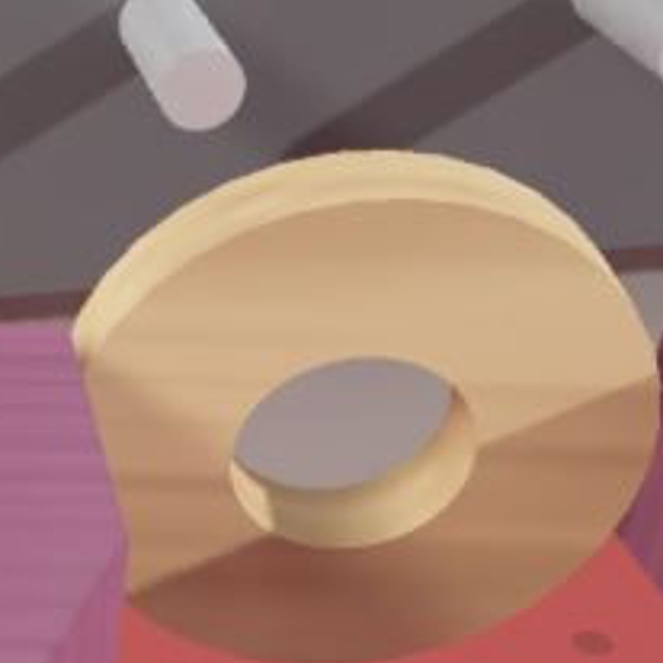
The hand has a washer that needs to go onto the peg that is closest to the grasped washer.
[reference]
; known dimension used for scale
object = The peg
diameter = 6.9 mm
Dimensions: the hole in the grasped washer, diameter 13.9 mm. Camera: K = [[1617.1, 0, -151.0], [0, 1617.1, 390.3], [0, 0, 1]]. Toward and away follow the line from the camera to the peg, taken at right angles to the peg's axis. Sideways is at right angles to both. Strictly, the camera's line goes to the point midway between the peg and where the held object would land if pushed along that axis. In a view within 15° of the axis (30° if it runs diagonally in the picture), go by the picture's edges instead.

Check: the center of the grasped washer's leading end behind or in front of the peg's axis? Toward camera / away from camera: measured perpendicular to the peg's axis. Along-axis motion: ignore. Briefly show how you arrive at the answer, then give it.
Leading end at x=333, y=399, peg at x=202, y=90
Gap along the axis ≈ 40.7 mm
Pushed straight on, it lands at x=179, y=133
Its miss has a component of 24.6 px away from the viewer
Scale that way ≈ 11.0 px/mm
Offset = 24.6 / 11.0 = 2.2 mm
Final answer: Behind
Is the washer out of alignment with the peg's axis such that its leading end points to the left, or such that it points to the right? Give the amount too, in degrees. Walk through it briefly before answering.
Leading end at x=333, y=399
10 mm back along its center line: x=368, y=503
If it were straight, that would be at x=388, y=495
The difference has a component of 21.4 px to the left
At about 18.61 px/mm, that's 21.4 / 18.61 = 1.1 mm
Its tail end leans asin(1.1 / 10) = 6° that way, so its leading end points to the right
Final answer: Right, 6°
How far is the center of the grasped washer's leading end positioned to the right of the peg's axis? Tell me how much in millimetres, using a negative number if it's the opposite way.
-3.2
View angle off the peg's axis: 26°
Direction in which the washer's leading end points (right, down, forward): [0.05, -0.57, 0.82]
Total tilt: 7°
